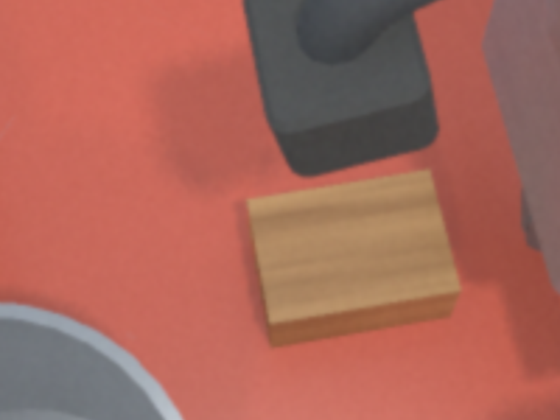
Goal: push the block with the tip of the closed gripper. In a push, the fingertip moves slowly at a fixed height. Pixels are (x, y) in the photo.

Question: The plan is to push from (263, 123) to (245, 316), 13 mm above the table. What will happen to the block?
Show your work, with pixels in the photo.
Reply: In the photo, it goes mostly down.
The center of mass is at (349, 259).
The push's line passes left of the center of mass.
Pushing down, left of the center of mass, turns it counterclockwise.
Answer: It slides, and turns counterclockwise by about 50° (seen from above).
